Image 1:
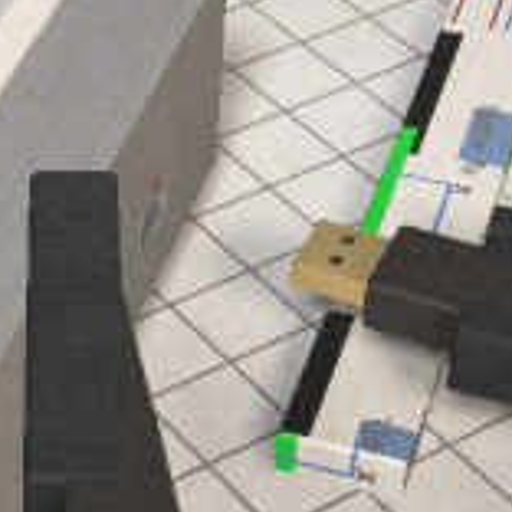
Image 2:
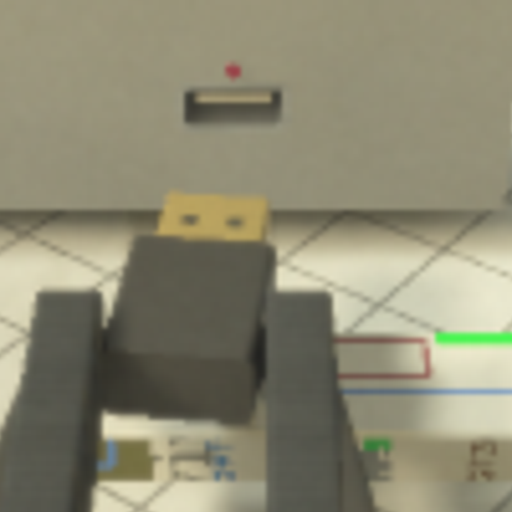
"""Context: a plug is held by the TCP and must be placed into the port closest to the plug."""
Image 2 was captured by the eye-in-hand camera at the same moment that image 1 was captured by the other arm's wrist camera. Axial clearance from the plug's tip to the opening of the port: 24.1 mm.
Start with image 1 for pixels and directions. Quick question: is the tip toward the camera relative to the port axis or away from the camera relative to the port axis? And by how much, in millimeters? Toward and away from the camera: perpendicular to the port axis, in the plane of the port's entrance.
toward, 1 mm
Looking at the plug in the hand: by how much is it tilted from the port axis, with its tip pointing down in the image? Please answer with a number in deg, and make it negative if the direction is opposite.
-4
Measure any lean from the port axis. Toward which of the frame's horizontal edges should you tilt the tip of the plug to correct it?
Toward the bottom edge
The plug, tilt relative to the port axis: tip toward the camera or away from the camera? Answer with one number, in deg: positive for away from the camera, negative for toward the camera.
+5
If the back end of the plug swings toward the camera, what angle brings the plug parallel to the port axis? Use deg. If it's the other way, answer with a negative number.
-5
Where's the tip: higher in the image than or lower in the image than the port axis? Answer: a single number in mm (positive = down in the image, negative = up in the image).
+1
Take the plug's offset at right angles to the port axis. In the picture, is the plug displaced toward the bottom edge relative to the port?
Yes
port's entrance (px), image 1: (154, 211)
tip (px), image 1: (304, 251)
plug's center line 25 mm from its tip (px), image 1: (466, 299)
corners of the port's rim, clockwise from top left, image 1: (167, 173), (166, 200), (140, 249), (141, 221)
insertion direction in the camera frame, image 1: [-0.94, -0.21, 0.26]
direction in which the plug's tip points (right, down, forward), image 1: [-0.90, -0.28, 0.33]
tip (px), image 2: (218, 210)
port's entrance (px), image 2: (233, 107)
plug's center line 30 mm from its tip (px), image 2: (181, 368)
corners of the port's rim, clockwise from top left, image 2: (183, 89), (282, 89), (282, 125), (184, 125)
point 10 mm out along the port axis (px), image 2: (232, 147)
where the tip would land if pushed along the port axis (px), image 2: (222, 108)
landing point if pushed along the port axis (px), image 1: (151, 217)
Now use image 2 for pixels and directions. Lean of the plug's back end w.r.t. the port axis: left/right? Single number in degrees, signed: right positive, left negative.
-6
